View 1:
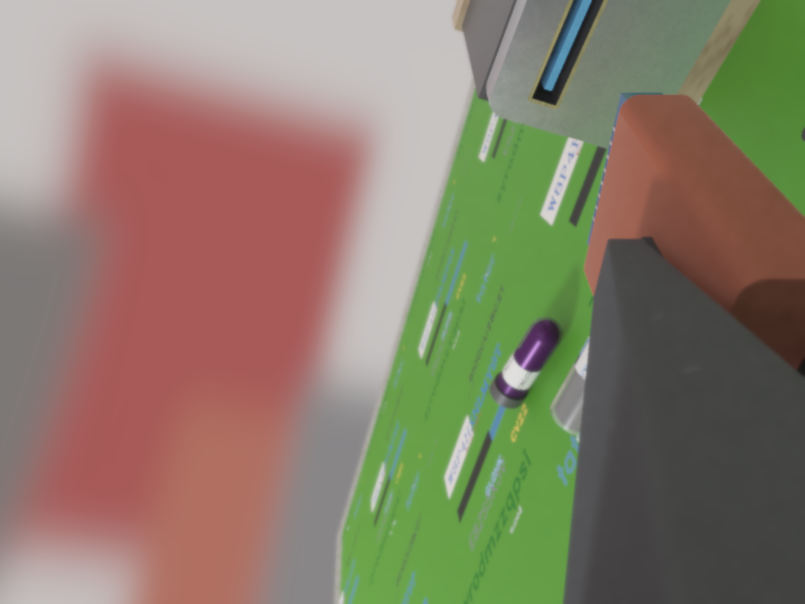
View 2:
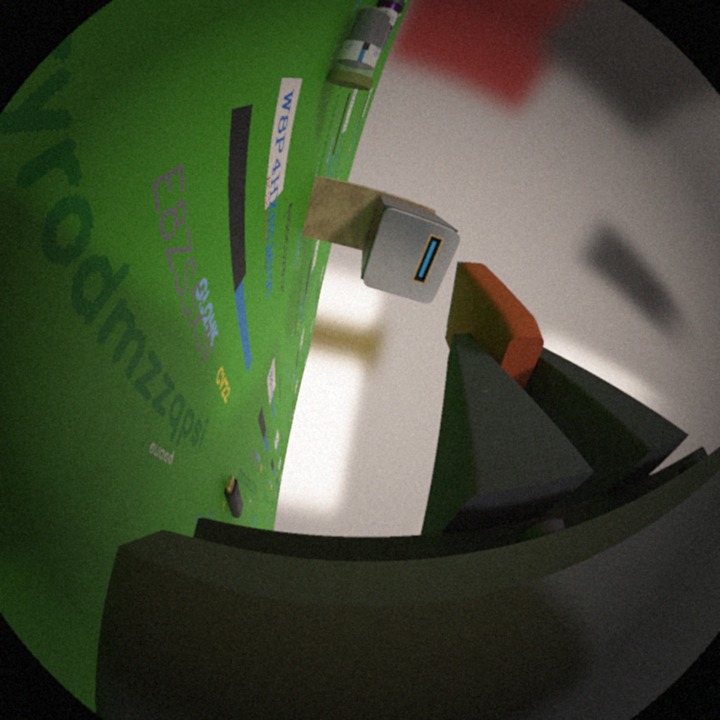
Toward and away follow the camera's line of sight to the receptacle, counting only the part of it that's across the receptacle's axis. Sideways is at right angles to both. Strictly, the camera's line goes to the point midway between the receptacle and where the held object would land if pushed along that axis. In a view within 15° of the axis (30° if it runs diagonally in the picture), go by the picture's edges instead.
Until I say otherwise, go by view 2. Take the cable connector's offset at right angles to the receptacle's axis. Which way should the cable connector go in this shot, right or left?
It should go left.

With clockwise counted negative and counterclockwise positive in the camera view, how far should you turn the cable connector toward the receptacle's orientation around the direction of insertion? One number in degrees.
-16°

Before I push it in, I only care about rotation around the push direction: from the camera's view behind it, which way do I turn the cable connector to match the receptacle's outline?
Clockwise

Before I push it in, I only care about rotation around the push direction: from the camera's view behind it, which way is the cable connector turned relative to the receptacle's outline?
Counterclockwise

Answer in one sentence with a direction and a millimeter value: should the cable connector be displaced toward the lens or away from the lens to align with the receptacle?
It should be displaced 2.6 mm away from the lens.
